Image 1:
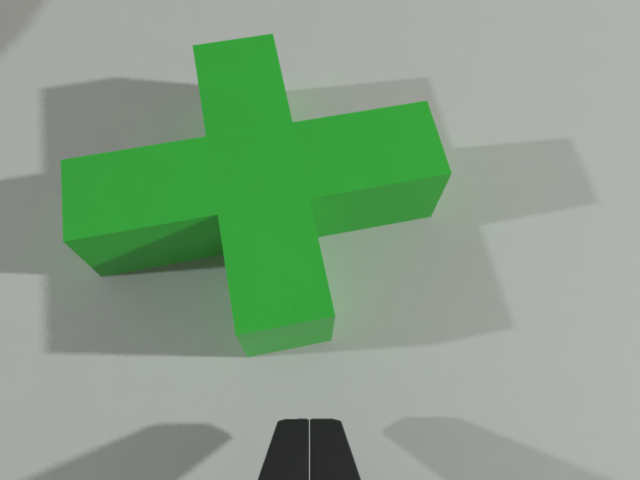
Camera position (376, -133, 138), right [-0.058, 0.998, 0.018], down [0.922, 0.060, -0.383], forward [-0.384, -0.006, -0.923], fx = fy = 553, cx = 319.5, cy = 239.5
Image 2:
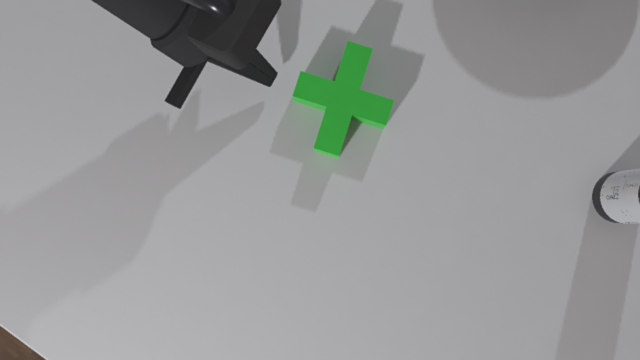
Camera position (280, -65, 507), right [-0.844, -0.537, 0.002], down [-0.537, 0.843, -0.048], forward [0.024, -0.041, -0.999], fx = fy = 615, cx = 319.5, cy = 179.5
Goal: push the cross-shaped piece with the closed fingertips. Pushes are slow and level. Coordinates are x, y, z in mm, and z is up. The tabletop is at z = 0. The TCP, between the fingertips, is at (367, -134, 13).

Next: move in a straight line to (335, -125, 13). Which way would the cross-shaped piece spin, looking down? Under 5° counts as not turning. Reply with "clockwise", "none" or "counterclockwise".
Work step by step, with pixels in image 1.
The push goes from (309, 424) to (354, 282).
In image 1, it goes mostly up.
The center of mass is at (260, 190).
The push's line passes right of the center of mass.
Pushing up, right of the center of mass, turns it counterclockwise.
Answer: counterclockwise
